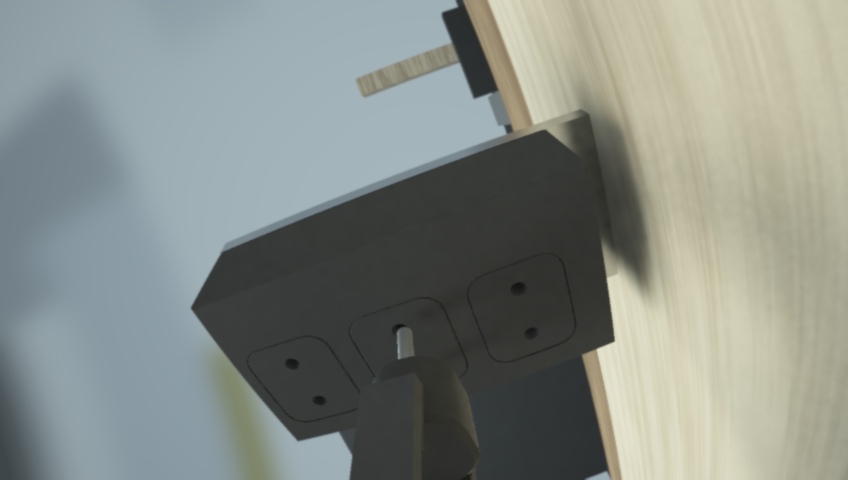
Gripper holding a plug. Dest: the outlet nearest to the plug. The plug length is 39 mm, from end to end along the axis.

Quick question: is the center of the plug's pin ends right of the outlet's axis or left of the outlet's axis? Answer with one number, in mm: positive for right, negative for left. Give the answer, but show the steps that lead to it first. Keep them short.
Tip at (417, 353), outlet at (410, 351)
Gap along the axis ≈ 3.8 mm
Pushed straight in, it lands at (416, 345)
Its miss has a component of 6.0 px right
Scale that way ≈ 3.17 px/mm
Offset = 6.0 / 3.17 = 1.9 mm
Final answer: 1.9
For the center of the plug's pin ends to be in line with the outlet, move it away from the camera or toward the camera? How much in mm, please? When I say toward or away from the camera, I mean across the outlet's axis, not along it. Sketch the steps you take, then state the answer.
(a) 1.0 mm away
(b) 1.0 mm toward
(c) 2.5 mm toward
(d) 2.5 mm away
Tip at (417, 353), outlet at (410, 351)
Gap along the axis ≈ 3.8 mm
Pushed straight in, it lands at (416, 345)
Its miss has a component of 5.8 px toward the camera
Scale that way ≈ 2.35 px/mm
Offset = 5.8 / 2.35 = 2.5 mm
Final answer: d
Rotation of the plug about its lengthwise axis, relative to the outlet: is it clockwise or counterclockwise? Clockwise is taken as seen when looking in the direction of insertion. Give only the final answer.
Counterclockwise
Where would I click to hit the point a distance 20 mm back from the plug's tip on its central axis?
(422, 401)
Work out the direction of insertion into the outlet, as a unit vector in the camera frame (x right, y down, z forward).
[-0.08, -0.47, 0.88]
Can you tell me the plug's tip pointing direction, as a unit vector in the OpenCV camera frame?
[-0.08, -0.47, 0.88]
